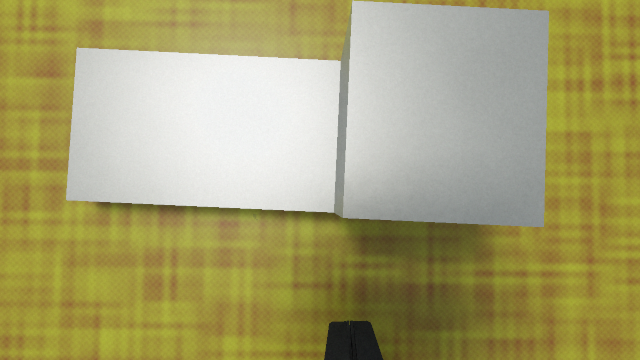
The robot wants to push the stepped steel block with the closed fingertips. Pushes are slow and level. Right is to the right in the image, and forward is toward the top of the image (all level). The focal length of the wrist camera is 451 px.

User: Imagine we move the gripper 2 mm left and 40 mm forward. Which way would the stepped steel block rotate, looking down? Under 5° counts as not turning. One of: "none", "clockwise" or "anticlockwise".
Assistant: none
